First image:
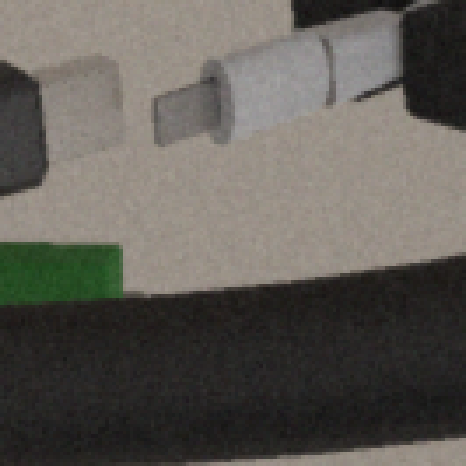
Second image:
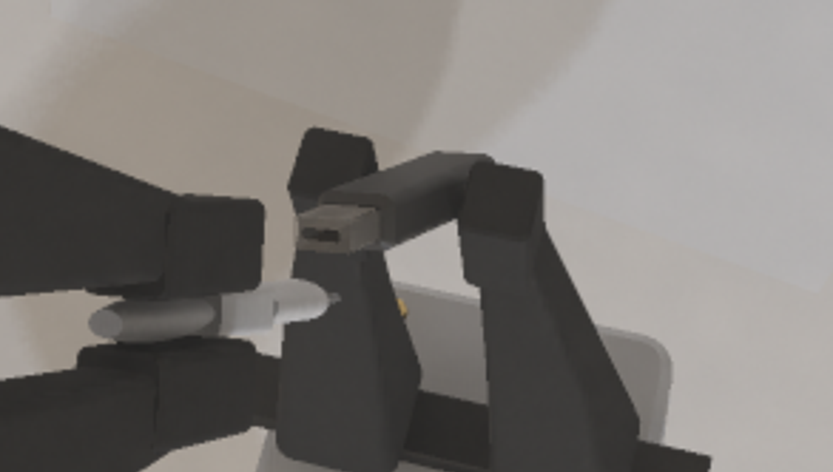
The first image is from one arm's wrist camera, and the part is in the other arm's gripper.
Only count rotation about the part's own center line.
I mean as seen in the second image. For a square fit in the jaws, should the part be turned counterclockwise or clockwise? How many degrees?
0°
